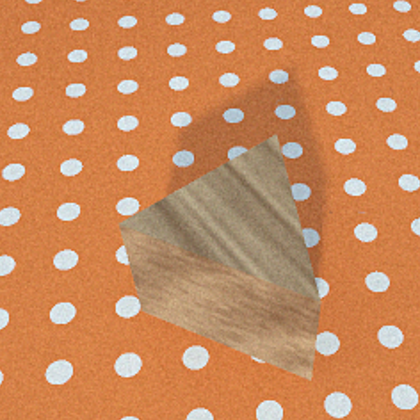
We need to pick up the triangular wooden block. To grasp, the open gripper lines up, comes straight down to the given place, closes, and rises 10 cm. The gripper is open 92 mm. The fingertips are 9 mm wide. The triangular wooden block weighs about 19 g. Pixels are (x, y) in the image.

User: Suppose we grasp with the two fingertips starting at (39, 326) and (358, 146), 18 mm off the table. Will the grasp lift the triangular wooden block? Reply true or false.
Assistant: true
